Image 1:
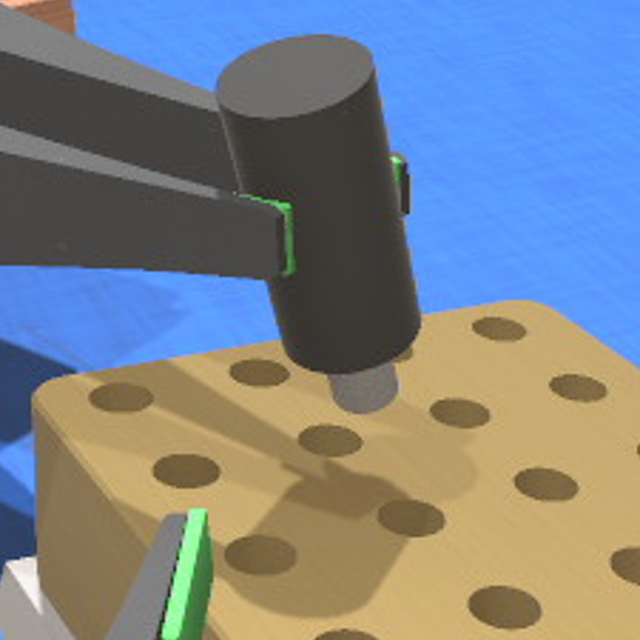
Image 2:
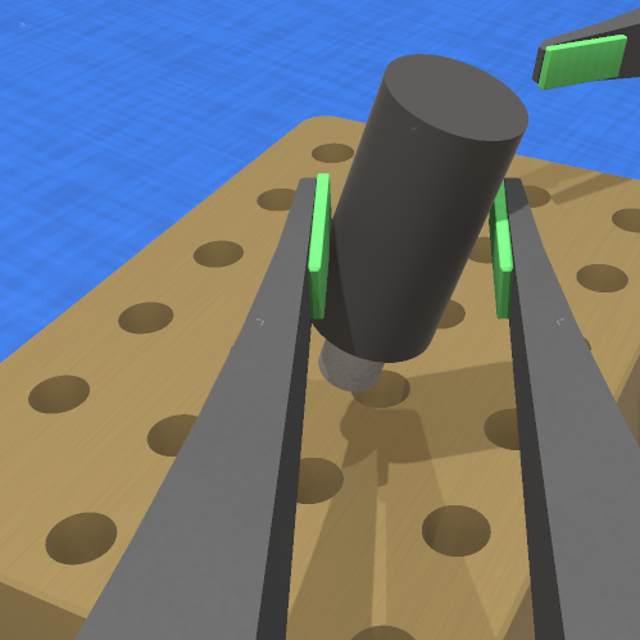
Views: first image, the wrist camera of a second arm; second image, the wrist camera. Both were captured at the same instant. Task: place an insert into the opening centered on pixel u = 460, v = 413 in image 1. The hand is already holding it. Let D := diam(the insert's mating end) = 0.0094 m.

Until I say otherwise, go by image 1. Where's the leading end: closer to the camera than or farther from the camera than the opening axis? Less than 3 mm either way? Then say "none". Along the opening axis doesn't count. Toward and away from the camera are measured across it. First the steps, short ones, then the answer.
Image 1: leading end at (366, 393), opening at (460, 413)
Image 2: leading end at (347, 369), opening at (178, 435)
Let g be the gap along the axis, d the offset away from image 1's camera, and s the offset to the right in image 1
s ≈ -14.1 mm
In image 1 it looks 1.1 mm out along the axis: 0.88 g + 0.47 d + 0.02 s = 1.1
In image 2 it looks 25.4 mm across the axis (right is positive): -0.96 d - 0.28 s = 25.4
Solving: g = 13.5 mm, d = -22.3 mm
Answer: Closer
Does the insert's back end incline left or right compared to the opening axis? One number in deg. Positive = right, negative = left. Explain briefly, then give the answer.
Leading end at (366, 393)
30 mm back along its center line: (324, 211)
If it were straight, that would be at (384, 187)
The difference has a component of 54.5 px left
At about 7.81 px/mm, that's 54.5 / 7.81 = 7.0 mm
Its back end leans asin(7.0 / 30) = 13° that way, so its leading end points right
Answer: -13
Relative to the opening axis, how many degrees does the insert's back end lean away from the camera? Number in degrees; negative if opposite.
-13
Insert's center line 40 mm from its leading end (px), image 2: (433, 154)
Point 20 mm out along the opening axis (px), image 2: (165, 329)
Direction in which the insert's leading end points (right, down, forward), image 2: [-0.31, 0.79, 0.53]
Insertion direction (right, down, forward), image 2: [0.00, 0.88, 0.48]
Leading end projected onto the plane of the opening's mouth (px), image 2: (350, 438)
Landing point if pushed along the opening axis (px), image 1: (358, 475)
